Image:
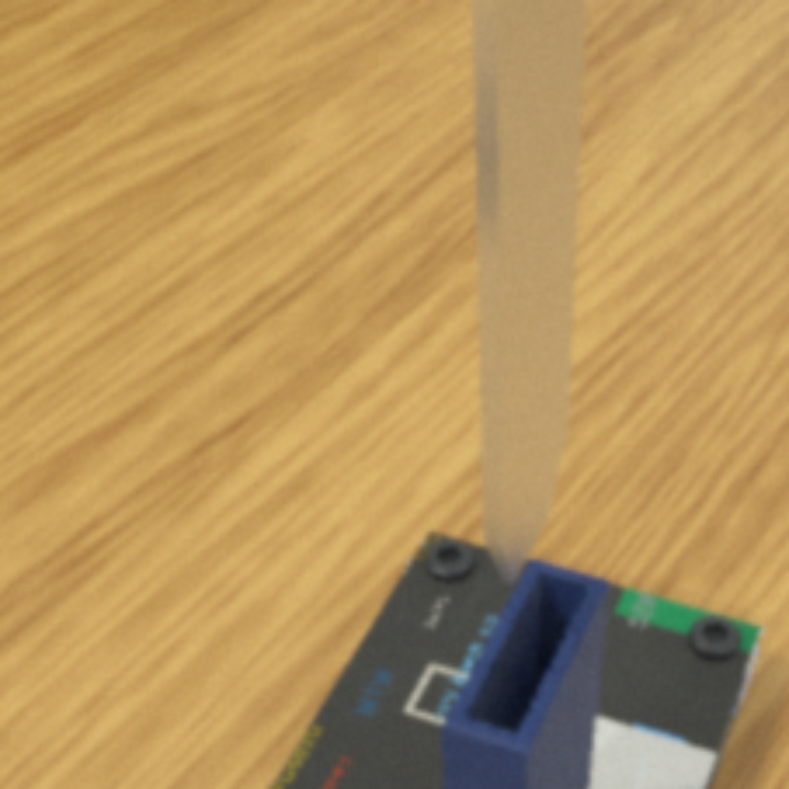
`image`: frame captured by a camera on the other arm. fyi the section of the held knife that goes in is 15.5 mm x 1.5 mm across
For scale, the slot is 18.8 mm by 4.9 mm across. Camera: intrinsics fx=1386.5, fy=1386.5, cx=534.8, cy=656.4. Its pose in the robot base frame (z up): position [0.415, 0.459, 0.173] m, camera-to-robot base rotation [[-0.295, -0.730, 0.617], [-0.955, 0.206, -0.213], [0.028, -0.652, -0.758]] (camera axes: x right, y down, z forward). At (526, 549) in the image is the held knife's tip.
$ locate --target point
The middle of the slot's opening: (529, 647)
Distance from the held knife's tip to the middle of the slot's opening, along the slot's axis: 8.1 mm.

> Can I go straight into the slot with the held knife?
Not yet. Move the held knife 4.1 mm to the near side. Then guide it straight in.

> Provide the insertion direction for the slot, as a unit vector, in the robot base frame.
[0.00, 0.00, -1.00]

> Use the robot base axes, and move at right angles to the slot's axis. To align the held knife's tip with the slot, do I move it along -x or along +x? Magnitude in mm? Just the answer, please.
-x, 4.1 mm

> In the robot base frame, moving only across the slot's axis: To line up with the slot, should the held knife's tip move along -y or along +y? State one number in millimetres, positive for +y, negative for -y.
0.8

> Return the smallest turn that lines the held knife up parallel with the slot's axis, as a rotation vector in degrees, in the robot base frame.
[1, 0, 0]

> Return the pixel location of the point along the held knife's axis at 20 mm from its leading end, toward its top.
(529, 363)

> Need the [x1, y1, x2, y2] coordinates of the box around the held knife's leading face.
[504, 516, 548, 584]

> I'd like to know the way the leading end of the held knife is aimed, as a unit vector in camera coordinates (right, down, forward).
[-0.01, 0.65, 0.76]

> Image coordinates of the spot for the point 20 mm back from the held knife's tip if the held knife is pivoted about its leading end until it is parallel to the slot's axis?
(533, 363)
